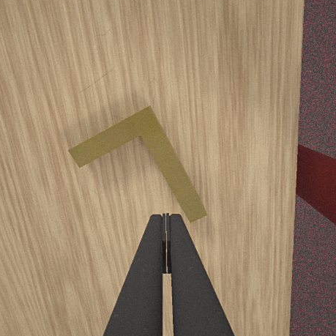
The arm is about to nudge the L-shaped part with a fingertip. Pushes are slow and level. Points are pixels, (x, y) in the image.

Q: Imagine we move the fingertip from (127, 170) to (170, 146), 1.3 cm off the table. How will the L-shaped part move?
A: It slides along with almost no turn.
